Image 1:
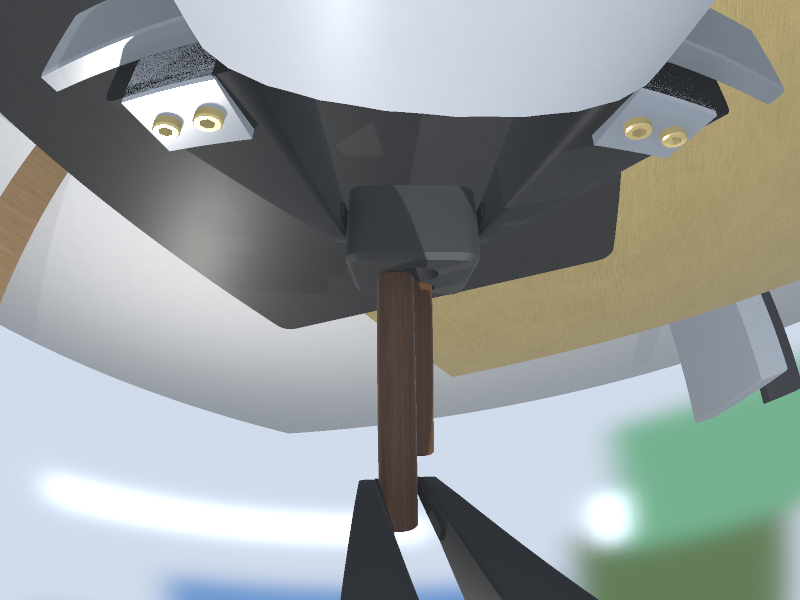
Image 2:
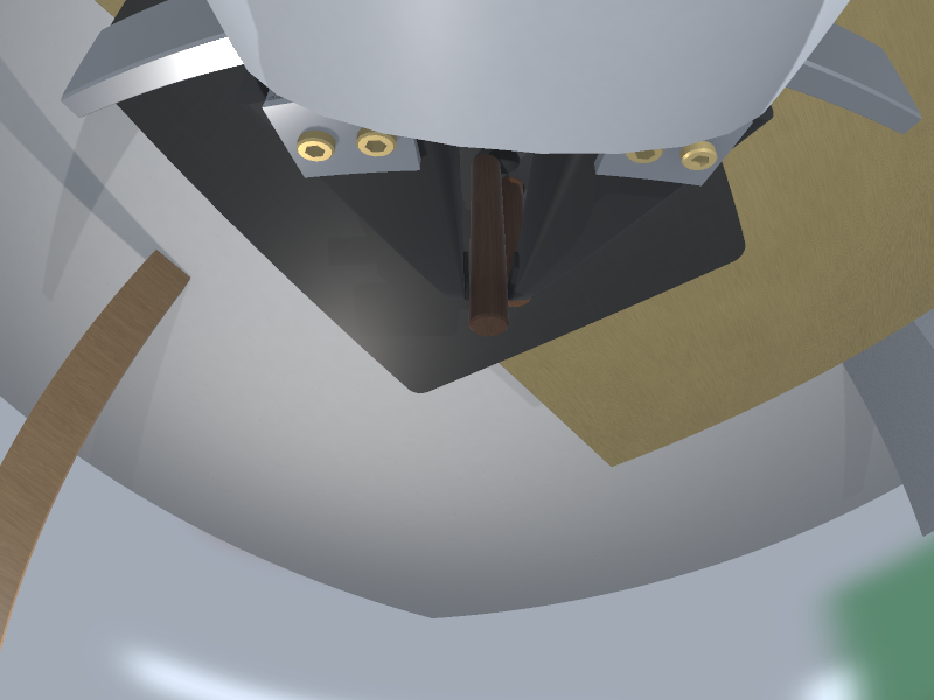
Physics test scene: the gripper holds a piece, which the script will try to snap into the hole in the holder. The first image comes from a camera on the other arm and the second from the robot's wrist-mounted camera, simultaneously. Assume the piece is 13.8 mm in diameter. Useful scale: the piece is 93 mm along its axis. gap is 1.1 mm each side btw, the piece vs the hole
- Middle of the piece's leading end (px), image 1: (395, 275)
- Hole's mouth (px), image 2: (503, 160)
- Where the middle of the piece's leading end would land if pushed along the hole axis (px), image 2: (485, 164)
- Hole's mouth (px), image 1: (417, 274)

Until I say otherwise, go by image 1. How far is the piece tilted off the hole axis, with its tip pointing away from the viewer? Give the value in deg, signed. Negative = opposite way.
0.9
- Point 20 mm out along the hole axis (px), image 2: (504, 186)

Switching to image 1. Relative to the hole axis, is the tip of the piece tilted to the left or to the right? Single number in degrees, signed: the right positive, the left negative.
-0.9
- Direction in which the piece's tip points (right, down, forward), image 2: [0.02, -0.86, 0.52]
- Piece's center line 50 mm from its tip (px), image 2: (487, 236)
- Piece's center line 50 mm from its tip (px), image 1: (396, 410)
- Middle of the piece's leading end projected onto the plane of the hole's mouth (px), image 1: (395, 275)
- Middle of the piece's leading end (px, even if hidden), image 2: (485, 165)
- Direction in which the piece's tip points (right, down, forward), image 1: [-0.02, -0.96, 0.26]
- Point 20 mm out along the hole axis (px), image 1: (418, 326)
